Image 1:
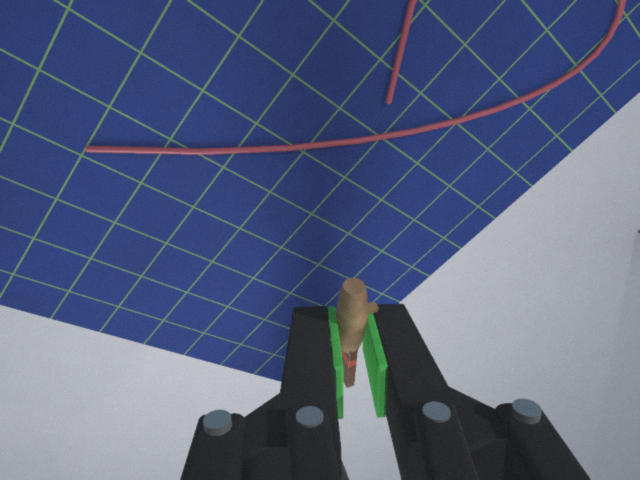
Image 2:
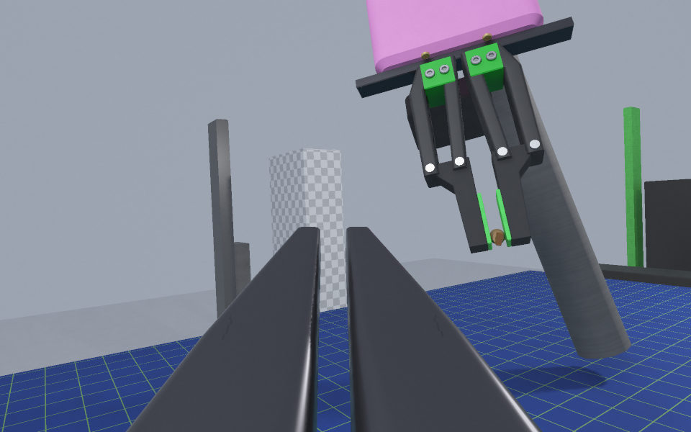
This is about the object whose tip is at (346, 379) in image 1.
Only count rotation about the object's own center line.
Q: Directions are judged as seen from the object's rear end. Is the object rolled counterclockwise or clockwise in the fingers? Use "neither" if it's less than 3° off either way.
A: Counterclockwise
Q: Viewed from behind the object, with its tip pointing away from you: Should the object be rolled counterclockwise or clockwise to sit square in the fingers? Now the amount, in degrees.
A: Clockwise, 19°
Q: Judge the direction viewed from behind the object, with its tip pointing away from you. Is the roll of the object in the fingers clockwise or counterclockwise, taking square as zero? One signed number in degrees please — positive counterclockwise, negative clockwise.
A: 19
